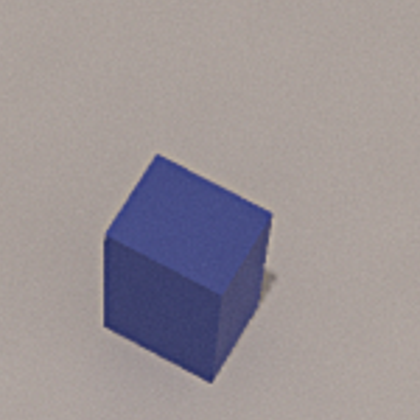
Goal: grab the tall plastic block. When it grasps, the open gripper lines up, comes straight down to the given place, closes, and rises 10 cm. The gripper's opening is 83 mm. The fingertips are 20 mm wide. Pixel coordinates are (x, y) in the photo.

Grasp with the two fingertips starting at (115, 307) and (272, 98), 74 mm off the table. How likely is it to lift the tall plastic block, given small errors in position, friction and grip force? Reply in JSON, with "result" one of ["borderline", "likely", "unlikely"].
{"result": "unlikely"}
